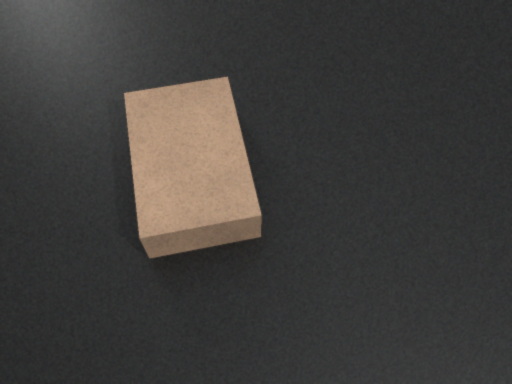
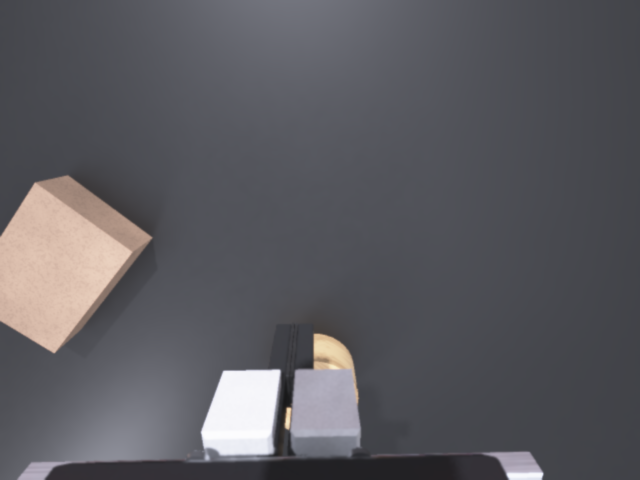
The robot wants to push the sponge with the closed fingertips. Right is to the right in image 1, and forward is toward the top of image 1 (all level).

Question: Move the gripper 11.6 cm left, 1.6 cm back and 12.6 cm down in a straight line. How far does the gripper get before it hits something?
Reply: About 15.9 cm
